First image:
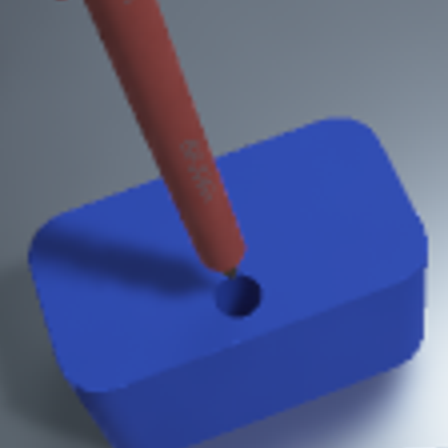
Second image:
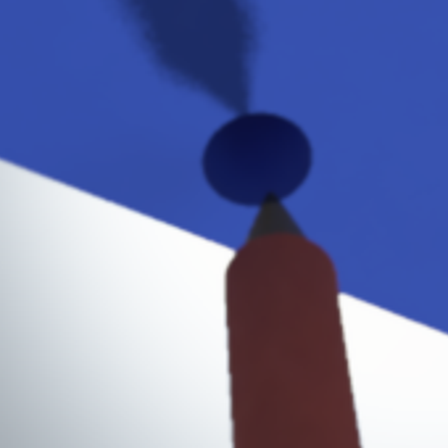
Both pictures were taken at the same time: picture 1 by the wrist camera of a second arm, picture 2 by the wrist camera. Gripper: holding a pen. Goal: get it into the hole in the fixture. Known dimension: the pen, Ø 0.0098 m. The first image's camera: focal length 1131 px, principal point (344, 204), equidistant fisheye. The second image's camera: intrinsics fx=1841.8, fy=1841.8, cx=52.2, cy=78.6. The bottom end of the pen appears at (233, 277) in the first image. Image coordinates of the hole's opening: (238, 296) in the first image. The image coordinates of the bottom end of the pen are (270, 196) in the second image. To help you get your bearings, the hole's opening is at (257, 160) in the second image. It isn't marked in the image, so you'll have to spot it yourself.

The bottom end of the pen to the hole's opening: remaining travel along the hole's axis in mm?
7 mm

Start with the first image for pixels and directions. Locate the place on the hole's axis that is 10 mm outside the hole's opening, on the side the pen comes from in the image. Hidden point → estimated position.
(232, 274)

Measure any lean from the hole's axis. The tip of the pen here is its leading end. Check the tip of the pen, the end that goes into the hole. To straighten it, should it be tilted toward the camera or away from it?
Toward the camera

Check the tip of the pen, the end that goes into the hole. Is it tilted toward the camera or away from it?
Away from it

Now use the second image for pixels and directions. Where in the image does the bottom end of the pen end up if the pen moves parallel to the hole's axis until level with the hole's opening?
(261, 154)

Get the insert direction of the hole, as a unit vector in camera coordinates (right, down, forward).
[-0.02, -0.48, 0.87]

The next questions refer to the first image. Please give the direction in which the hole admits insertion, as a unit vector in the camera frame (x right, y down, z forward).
[0.04, 0.52, 0.85]

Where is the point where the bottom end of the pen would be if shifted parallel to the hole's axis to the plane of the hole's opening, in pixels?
(237, 293)

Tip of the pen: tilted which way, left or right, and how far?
3° to the right

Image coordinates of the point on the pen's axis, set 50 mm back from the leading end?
(183, 157)

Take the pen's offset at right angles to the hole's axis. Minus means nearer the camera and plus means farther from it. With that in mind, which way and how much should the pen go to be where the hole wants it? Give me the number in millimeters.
-1 mm

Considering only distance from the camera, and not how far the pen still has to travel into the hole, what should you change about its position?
Move it closer to the camera

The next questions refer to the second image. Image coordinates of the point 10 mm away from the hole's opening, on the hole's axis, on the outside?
(269, 218)

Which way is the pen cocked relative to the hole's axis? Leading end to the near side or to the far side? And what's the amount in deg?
Far side, 1°

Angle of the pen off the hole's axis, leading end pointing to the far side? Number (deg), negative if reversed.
1
